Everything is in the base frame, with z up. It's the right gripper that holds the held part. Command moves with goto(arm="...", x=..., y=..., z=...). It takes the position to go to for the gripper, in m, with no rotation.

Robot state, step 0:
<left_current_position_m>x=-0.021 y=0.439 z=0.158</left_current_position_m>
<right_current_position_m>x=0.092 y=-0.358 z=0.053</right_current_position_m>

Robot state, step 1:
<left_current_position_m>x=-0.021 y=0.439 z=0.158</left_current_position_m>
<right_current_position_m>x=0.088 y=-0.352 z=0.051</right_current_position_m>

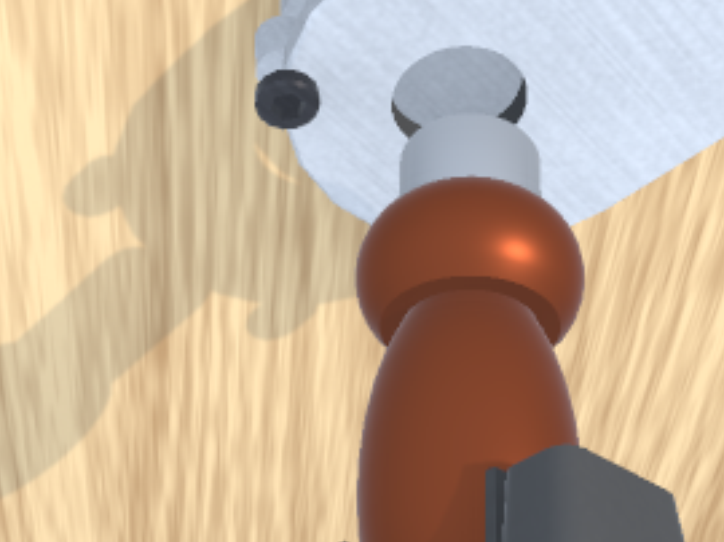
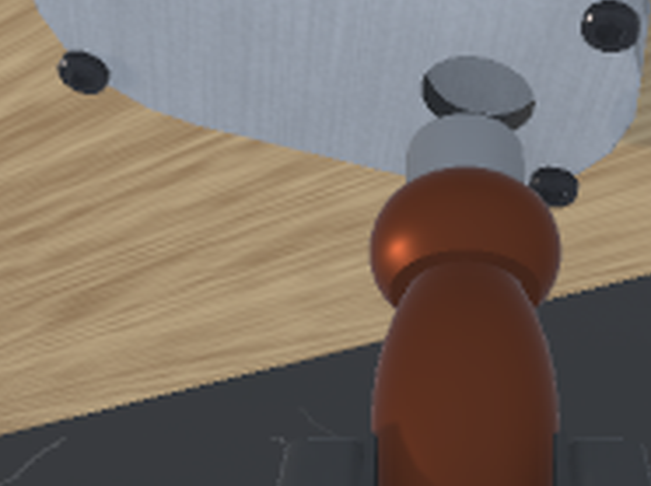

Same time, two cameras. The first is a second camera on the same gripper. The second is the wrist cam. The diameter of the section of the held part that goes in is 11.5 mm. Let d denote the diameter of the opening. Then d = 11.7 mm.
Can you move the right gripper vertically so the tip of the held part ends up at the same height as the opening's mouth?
goto(arm="right", x=0.088, y=-0.352, z=0.044)

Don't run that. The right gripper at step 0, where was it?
x=0.092 y=-0.358 z=0.053

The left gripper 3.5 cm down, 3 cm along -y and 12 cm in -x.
goto(arm="left", x=-0.141, y=0.409, z=0.123)
